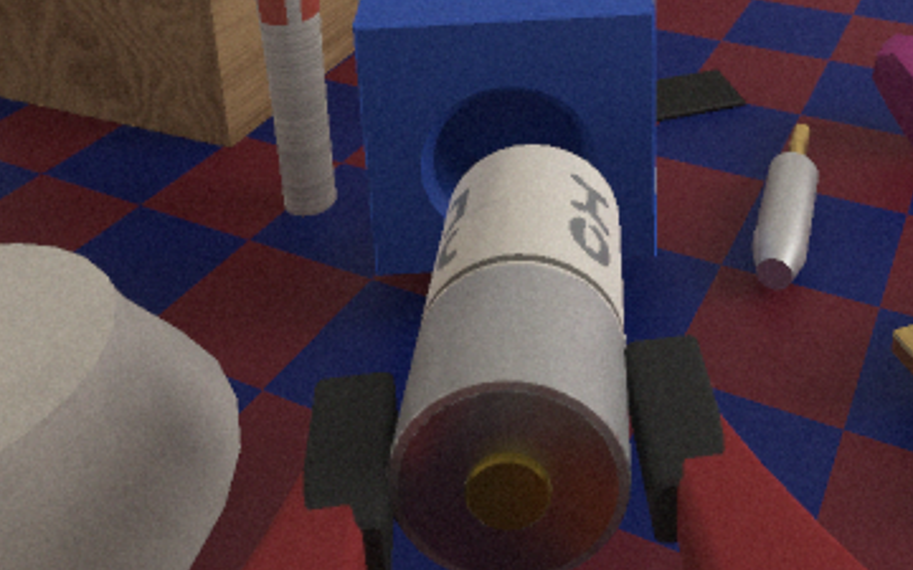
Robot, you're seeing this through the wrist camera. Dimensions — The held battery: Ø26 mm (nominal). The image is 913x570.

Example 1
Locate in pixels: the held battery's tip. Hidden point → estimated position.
(533, 221)
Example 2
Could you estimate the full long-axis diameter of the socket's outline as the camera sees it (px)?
154
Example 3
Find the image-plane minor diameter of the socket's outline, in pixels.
133
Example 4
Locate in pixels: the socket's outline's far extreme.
(510, 231)
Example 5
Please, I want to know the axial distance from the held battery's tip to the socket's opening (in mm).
22.3
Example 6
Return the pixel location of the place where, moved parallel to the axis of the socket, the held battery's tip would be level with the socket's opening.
(530, 141)
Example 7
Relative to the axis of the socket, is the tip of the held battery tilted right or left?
Right
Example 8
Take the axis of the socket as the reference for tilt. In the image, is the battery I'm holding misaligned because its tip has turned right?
Yes
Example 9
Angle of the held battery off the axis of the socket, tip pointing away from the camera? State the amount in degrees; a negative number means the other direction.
+4
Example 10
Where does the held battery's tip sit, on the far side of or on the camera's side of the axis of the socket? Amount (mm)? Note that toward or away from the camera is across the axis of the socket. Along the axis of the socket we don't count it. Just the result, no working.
4.6 mm to the camera's side
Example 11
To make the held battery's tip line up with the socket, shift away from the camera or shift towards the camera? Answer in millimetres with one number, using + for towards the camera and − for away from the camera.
-4.6
